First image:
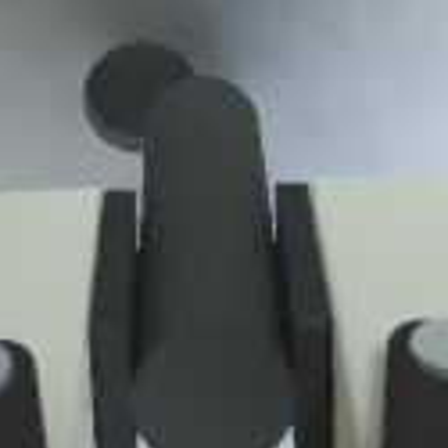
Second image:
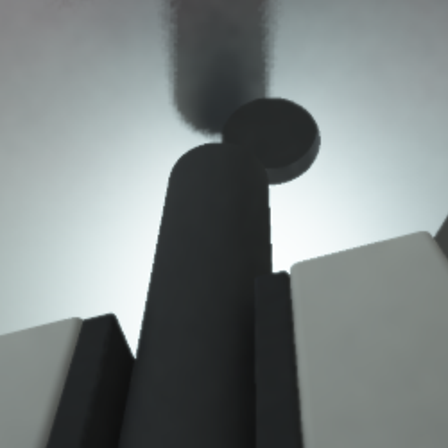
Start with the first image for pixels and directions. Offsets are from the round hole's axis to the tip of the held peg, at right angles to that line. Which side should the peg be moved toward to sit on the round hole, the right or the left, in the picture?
left
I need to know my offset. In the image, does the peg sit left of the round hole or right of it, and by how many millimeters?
Right of it, 4.8 mm
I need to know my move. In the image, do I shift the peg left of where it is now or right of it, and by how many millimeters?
Left of it, 4.8 mm
